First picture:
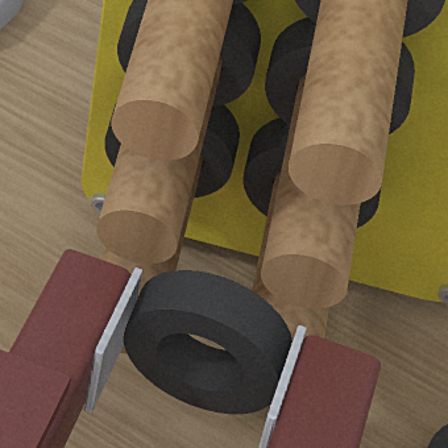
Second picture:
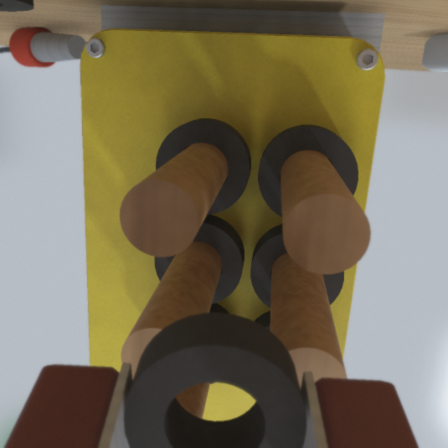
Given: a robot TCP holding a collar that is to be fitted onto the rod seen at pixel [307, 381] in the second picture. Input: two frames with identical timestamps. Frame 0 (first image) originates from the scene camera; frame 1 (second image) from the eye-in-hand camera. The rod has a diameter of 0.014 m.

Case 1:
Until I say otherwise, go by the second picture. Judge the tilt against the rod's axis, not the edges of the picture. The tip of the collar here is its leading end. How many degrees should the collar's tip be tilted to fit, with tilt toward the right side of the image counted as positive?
6°

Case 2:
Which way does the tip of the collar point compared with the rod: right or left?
Left

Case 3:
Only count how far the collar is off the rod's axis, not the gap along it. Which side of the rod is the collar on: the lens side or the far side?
the lens side

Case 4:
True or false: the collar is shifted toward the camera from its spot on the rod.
True

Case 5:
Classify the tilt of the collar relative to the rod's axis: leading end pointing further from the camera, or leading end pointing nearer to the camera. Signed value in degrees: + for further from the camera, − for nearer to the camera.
0
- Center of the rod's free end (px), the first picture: [136, 237]
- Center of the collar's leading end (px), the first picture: [214, 321]
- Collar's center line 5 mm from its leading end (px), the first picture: [206, 344]
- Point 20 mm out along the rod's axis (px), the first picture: [111, 329]
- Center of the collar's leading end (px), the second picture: [216, 383]
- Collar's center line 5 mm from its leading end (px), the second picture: [215, 406]
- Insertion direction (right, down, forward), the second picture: [0.14, -0.26, 0.96]
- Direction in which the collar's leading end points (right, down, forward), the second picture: [0.03, -0.25, 0.97]
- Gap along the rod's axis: 9.5 mm
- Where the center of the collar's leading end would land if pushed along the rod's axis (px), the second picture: [223, 348]
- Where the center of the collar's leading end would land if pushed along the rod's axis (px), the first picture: [224, 277]

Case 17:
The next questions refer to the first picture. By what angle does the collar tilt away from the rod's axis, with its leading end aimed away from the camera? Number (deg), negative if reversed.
-1

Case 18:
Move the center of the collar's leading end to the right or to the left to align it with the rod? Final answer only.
Left
